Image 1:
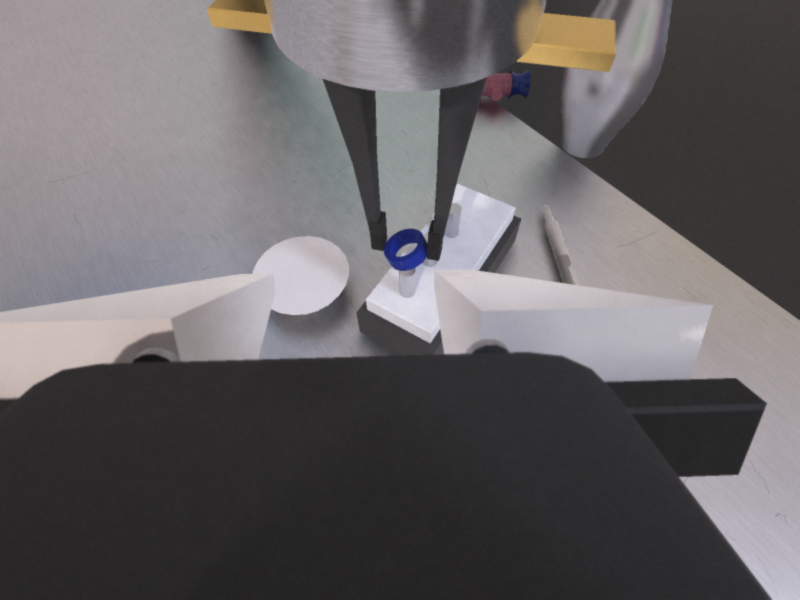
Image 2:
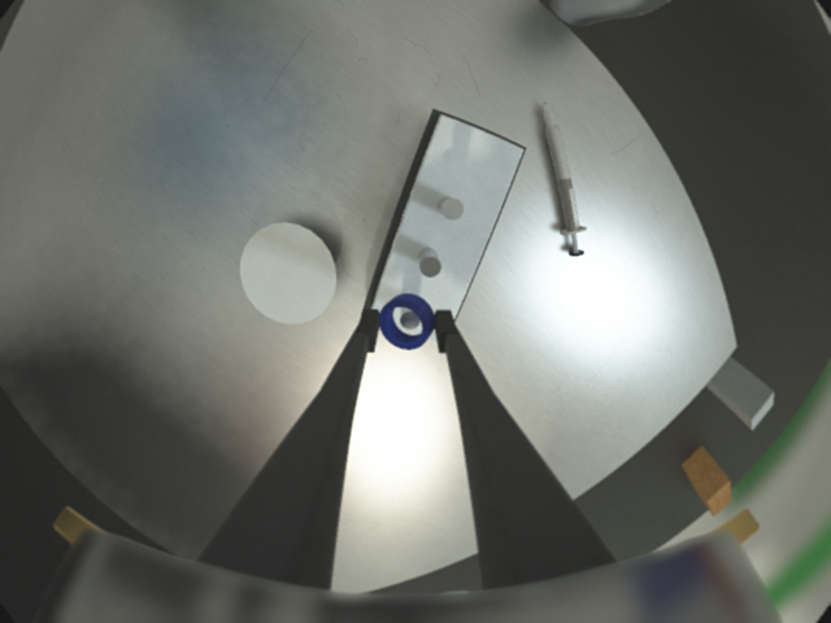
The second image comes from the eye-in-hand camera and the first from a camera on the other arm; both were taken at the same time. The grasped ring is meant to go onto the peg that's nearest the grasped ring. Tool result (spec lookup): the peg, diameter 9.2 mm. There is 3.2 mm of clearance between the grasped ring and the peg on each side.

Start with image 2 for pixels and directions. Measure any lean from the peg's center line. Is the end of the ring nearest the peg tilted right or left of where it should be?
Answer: right
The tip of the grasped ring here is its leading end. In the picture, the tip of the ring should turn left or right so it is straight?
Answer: left
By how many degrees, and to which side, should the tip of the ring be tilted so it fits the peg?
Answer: 21° to the left
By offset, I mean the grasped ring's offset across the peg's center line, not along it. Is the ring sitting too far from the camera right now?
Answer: No
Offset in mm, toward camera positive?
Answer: 4.5 mm
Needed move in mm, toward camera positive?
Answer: -4.5 mm
